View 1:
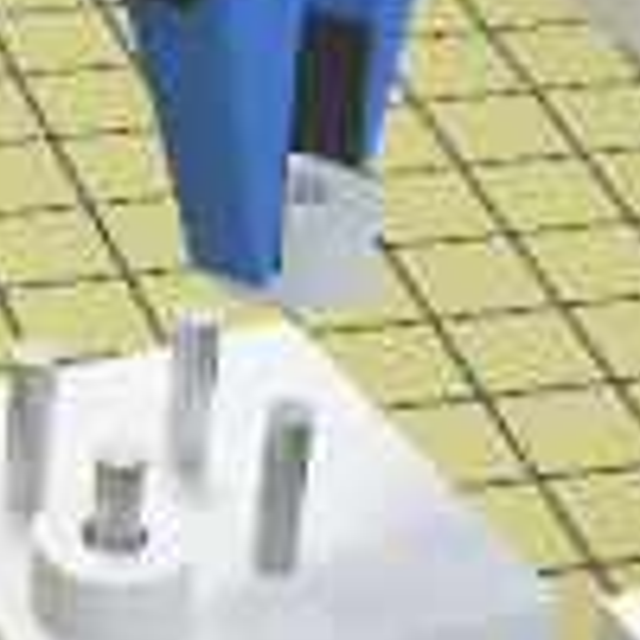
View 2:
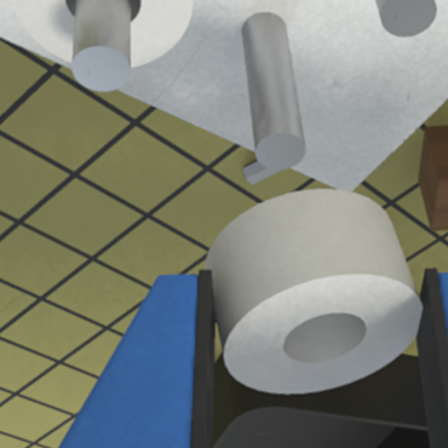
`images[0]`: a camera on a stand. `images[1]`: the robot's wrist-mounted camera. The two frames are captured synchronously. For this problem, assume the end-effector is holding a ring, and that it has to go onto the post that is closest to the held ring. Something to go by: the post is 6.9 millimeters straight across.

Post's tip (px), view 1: (291, 411)
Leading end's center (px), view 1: (282, 271)
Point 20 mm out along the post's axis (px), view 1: (306, 290)
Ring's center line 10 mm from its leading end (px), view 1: (295, 205)
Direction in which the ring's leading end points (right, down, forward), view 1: [-0.11, 0.83, 0.54]
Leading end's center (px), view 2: (300, 253)
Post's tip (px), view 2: (280, 151)
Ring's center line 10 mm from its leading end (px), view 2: (320, 320)
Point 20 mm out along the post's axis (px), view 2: (296, 264)
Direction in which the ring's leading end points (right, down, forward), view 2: [-0.25, -0.78, 0.57]
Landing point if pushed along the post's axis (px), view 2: (283, 130)
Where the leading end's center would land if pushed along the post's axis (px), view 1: (266, 401)

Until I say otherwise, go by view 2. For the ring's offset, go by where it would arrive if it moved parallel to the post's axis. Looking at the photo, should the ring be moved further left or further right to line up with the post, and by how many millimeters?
Further left, 0.7 mm

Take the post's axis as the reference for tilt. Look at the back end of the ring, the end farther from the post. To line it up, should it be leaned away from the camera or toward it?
Toward it

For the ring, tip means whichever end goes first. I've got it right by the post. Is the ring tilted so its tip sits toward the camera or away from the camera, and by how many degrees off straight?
Tip toward the camera, 2°

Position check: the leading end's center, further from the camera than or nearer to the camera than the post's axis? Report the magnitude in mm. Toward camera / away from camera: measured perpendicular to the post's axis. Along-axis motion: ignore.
Nearer, 3.9 mm

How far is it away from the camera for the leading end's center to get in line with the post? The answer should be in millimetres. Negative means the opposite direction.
+3.9

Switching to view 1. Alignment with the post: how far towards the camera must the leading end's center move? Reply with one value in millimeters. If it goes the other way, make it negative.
+1.7

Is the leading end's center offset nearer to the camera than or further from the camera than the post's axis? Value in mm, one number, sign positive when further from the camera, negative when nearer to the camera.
+1.7
